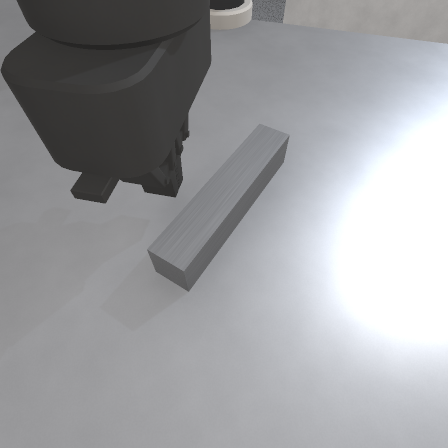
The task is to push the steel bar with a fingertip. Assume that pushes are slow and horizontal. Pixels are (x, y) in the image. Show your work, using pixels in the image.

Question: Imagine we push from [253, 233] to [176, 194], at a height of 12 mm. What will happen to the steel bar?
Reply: Center of mass: [228, 197]
Looking along the push, its line passes 16 mm left of the center of mass.
Pushing on the left turns it clockwise.
Answer: It slides, and turns clockwise by about 45° (seen from above).
